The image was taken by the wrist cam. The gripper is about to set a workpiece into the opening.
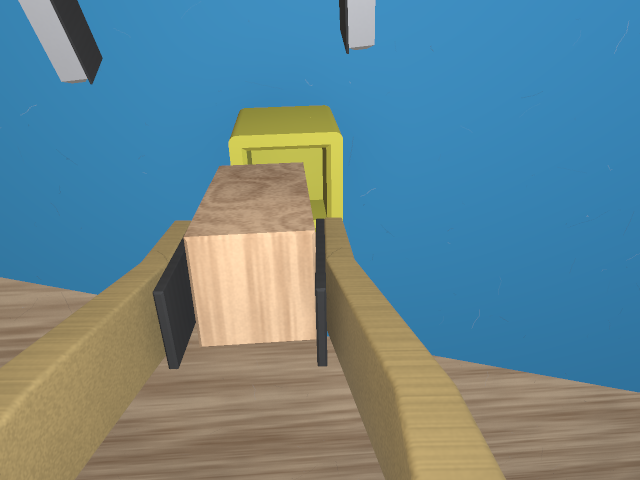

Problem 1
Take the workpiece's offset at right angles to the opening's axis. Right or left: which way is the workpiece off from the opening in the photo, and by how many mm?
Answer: Left, 9.4 mm
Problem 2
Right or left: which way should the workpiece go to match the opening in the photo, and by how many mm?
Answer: Right, 9.4 mm
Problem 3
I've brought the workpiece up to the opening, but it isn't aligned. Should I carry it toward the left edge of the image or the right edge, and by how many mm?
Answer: The right edge, 9.4 mm
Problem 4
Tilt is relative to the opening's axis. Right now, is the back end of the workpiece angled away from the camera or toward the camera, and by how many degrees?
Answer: Toward the camera, 5 degrees
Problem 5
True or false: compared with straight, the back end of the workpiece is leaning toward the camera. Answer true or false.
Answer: true
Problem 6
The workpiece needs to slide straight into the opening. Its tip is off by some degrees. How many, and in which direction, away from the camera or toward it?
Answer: 5 degrees, away from the camera.
